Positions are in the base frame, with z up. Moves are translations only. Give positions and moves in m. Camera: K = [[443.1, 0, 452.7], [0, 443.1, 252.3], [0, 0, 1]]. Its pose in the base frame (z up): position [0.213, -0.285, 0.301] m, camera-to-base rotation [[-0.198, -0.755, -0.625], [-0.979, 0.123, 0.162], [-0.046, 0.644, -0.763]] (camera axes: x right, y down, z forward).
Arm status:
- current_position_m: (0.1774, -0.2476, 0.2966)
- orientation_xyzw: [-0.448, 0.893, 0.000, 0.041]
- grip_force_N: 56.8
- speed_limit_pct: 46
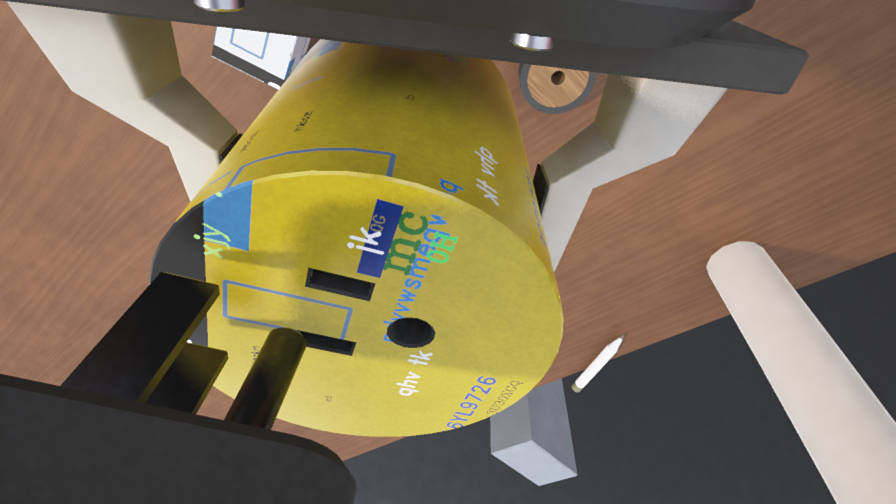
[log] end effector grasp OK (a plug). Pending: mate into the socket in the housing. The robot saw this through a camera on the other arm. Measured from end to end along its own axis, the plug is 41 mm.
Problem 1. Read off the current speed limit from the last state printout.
46%
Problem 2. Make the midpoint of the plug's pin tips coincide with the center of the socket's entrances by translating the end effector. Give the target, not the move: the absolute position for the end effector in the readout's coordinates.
(0.1699, -0.2607, 0.2915)
